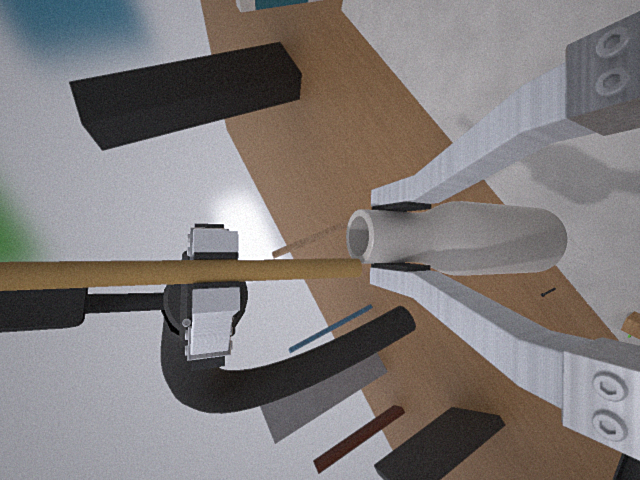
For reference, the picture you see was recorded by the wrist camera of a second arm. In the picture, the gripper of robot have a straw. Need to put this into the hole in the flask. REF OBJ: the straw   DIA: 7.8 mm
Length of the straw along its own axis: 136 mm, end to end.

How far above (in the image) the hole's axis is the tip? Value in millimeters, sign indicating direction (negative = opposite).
-13

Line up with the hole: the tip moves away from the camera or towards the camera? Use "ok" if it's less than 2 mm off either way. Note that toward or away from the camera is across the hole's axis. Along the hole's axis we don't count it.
away

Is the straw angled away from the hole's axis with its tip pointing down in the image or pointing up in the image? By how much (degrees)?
down, 0.1°
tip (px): (357, 267)
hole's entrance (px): (358, 236)
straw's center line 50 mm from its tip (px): (232, 270)
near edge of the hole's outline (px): (369, 235)
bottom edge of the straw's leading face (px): (357, 277)
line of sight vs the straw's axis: 60.2°
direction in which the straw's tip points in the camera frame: [0.92, 0.02, 0.38]
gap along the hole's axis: 2 mm
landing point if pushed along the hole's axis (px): (362, 267)
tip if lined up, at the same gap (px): (353, 236)
